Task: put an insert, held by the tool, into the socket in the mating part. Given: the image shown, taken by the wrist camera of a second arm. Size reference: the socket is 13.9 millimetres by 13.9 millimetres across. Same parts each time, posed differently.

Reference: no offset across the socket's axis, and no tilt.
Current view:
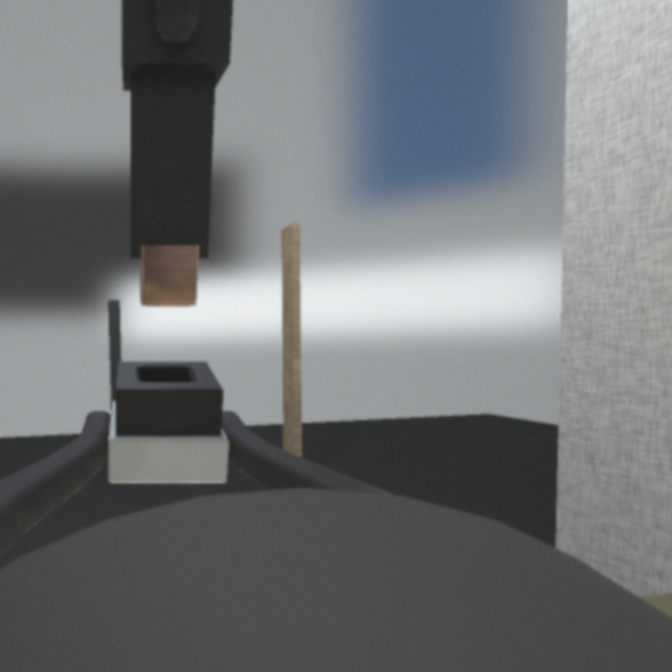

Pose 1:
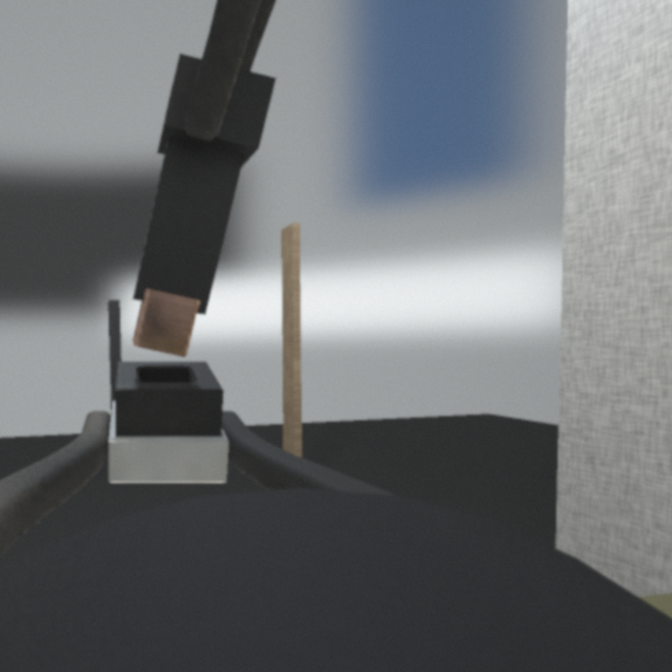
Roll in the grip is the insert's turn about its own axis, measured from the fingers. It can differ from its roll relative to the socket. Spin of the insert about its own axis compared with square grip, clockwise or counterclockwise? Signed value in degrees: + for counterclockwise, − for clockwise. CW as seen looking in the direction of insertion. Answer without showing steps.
13
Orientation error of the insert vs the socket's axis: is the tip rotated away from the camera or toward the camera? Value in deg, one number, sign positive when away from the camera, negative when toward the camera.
-9
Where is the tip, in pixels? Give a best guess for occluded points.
(158,349)
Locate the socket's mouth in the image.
(165,373)

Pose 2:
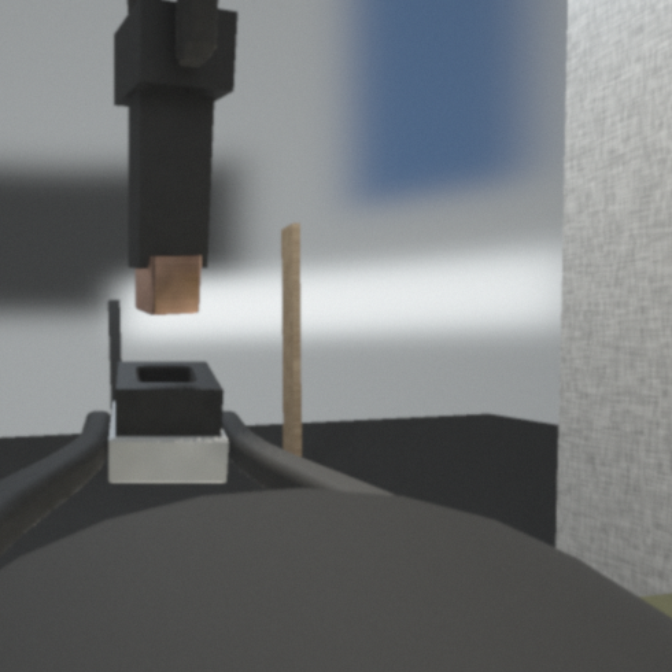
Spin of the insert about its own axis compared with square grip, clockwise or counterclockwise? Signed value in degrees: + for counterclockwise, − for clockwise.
1
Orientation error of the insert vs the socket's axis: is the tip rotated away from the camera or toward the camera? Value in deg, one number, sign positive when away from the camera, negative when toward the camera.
-1
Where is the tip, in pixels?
(166,311)
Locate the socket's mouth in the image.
(165,373)

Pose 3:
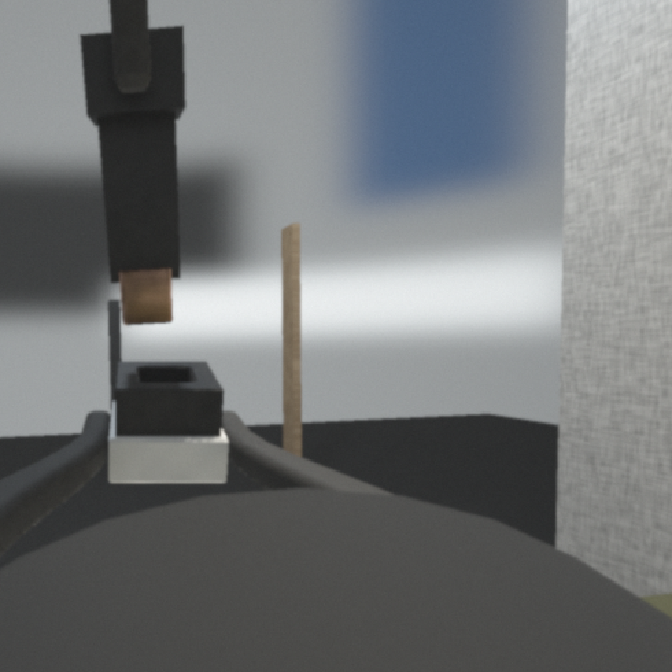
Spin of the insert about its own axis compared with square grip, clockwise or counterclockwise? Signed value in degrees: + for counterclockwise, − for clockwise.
0
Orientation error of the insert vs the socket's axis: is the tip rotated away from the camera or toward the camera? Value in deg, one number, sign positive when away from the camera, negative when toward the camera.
5
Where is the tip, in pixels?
(147,318)
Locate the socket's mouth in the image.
(165,373)
